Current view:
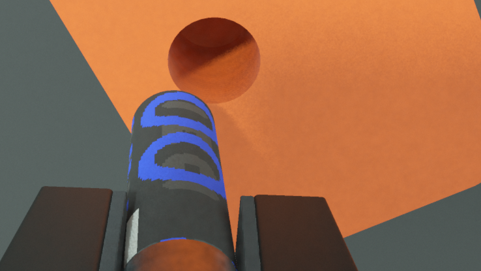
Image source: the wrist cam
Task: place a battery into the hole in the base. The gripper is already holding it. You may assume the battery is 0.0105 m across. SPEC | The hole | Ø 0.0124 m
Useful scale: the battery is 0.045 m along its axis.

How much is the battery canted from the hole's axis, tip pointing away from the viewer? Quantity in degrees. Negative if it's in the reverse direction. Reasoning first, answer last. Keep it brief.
Tip at (173, 126)
20 mm back along its center line: (177, 221)
If it were straight, that would be at (166, 218)
The difference has a component of 3.3 px away from the viewer
At about 8.34 px/mm, that's 3.3 / 8.34 = 0.4 mm
Its back end leans asin(0.4 / 20) = 1° that way, so its tip points toward the viewer
Final answer: -1
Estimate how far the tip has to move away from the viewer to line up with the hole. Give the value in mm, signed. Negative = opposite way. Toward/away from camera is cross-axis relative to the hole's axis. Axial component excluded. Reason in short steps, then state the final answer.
Tip at (173, 126), hole at (214, 61)
Gap along the axis ≈ 7.5 mm
Pushed straight in, it lands at (175, 100)
Its miss has a component of 40.0 px away from the viewer
Scale that way ≈ 6.79 px/mm
Offset = 40.0 / 6.79 = 5.9 mm
Final answer: -5.9
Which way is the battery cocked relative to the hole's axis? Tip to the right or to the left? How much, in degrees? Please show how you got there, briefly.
Tip at (173, 126)
20 mm back along its center line: (177, 221)
If it were straight, that would be at (166, 218)
The difference has a component of 11.1 px to the right
At about 9.98 px/mm, that's 11.1 / 9.98 = 1.1 mm
Its back end leans asin(1.1 / 20) = 3° that way, so its tip points to the left
Final answer: left, 3°
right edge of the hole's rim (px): (260, 62)
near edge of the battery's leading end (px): (173, 90)
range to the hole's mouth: 9.1 cm
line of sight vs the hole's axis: 22°
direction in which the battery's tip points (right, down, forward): [-0.05, -0.42, 0.91]
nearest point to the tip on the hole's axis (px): (215, 84)
